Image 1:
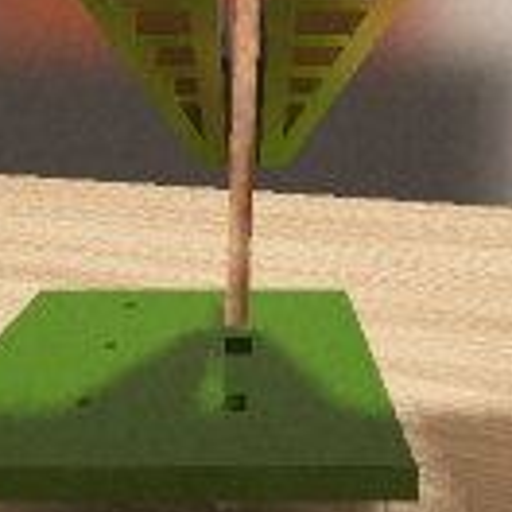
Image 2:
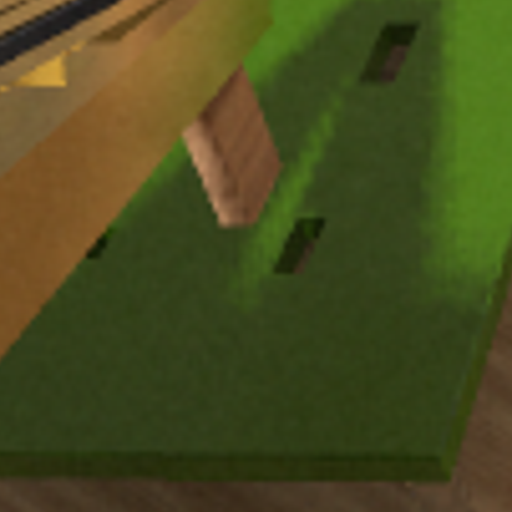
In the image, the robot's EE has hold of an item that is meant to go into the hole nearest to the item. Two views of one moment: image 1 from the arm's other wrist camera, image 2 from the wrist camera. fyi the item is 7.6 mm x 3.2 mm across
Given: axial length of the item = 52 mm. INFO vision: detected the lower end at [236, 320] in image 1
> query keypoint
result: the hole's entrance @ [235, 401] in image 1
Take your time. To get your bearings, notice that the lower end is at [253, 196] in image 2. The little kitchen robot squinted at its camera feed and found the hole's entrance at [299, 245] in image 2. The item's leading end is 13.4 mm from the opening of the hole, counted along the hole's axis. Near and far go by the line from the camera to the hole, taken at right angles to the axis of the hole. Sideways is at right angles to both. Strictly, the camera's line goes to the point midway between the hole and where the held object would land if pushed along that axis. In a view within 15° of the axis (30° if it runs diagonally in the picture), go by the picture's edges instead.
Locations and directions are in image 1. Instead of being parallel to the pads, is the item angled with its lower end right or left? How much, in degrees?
left, 2°

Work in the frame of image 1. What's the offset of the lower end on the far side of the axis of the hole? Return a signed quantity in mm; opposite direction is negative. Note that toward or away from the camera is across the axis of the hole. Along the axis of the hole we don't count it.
-4

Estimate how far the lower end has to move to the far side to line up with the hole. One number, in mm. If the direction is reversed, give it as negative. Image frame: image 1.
4
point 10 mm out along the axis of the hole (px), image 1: [235, 335]
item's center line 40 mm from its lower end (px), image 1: [246, 43]
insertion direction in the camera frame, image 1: [0.00, 1.00, 0.08]
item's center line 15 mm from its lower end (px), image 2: [213, 98]
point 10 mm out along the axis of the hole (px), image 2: [274, 188]
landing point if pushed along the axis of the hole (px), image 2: [288, 273]
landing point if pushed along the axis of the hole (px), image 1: [236, 410]

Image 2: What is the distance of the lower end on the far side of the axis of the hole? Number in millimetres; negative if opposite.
-3

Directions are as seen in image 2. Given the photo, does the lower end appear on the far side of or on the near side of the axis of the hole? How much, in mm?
near side, 3 mm
